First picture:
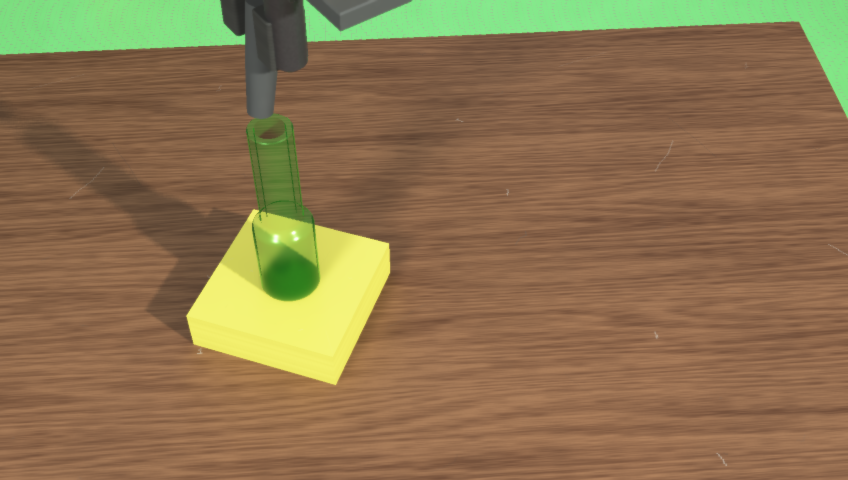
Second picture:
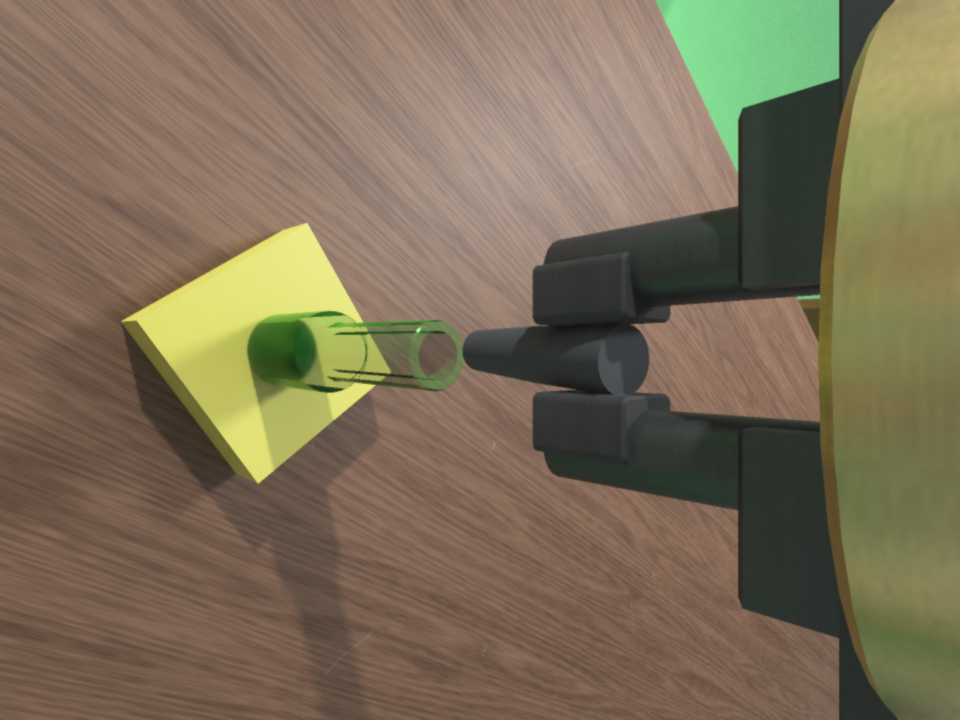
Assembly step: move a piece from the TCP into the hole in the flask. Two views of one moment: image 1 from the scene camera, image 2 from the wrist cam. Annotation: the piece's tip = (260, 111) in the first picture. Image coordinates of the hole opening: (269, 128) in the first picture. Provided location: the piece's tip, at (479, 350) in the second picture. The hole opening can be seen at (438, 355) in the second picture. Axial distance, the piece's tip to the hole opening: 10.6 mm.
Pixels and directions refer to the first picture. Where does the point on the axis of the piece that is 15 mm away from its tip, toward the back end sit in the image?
(261, 74)
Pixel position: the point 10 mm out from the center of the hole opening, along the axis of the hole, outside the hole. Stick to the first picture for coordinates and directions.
(266, 106)
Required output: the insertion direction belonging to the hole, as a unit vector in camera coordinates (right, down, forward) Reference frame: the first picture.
[0.00, 0.68, 0.73]
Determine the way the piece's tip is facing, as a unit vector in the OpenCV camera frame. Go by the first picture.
[-0.12, 0.76, 0.64]
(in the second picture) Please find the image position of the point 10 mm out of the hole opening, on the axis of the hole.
(466, 356)
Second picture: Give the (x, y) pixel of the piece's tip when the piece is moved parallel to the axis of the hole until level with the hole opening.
(449, 349)
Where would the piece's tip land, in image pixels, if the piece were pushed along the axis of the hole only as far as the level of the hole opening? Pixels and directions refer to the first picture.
(263, 134)
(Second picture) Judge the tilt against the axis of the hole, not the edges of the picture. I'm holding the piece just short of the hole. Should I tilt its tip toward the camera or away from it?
Toward the camera.
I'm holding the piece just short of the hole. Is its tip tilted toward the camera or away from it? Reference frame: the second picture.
Away from the camera.
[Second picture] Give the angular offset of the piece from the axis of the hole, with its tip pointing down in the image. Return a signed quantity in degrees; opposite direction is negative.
-1
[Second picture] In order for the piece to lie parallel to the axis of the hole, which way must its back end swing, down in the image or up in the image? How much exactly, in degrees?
up, 1°
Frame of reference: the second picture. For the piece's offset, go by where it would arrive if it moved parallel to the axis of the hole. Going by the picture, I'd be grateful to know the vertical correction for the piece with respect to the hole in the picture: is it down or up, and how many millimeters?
Down, 1.5 mm
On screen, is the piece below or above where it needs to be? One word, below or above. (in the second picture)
above
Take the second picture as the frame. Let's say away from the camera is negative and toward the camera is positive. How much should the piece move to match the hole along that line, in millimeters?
+3.3 mm
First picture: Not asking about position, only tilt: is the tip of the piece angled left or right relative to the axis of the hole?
left
